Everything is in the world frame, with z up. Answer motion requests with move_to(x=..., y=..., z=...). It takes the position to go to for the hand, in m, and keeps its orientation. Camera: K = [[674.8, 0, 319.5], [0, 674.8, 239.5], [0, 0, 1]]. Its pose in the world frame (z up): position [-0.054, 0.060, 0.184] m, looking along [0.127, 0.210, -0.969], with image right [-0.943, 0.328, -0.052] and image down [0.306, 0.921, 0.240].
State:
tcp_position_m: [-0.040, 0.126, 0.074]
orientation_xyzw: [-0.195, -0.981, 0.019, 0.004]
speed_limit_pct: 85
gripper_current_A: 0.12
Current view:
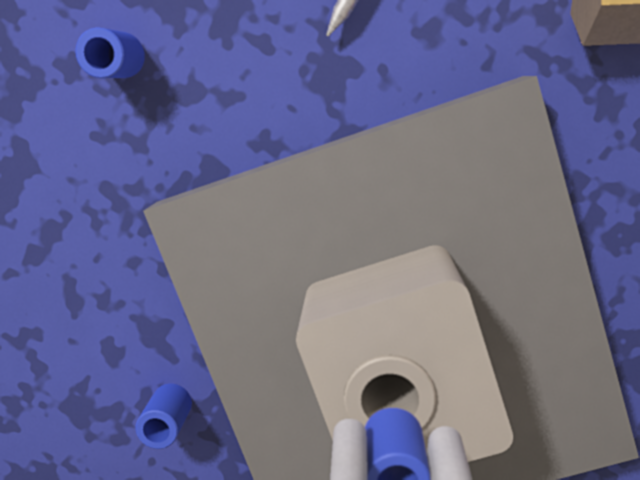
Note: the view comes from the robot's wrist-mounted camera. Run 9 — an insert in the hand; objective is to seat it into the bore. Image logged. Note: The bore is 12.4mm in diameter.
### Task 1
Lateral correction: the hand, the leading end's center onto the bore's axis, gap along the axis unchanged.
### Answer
move_to(x=-0.040, y=0.126, z=0.074)
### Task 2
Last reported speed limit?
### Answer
85%
